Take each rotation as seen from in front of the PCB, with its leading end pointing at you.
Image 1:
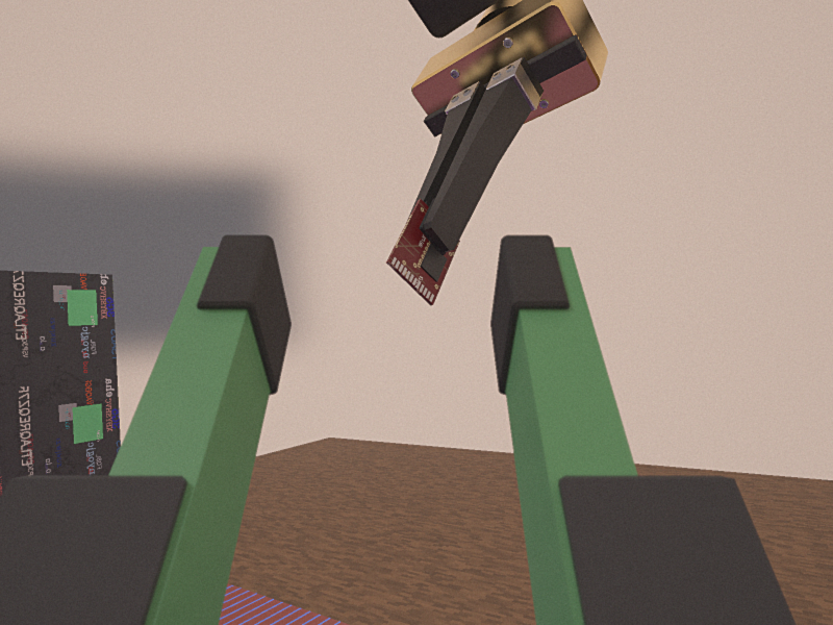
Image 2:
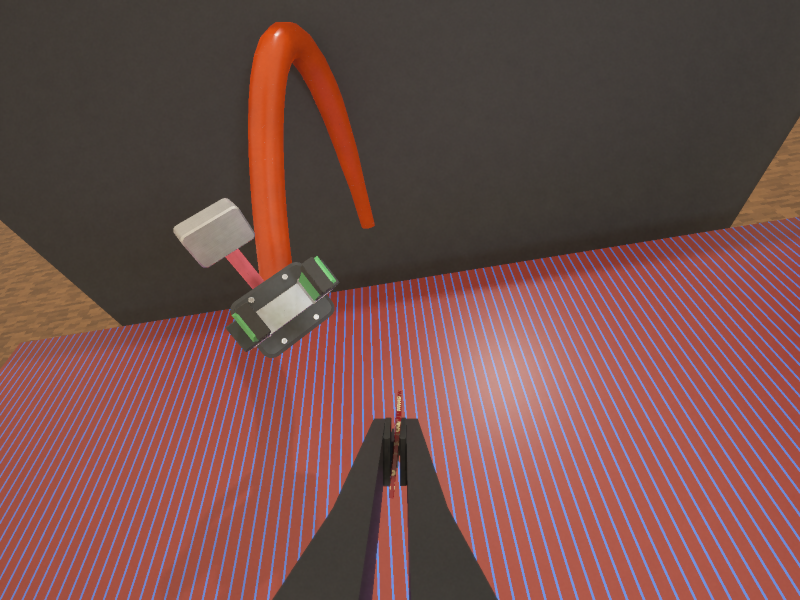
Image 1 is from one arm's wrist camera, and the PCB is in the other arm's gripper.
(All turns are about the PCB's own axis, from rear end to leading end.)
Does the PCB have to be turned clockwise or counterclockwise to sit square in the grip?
clockwise
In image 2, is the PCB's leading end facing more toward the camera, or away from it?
away
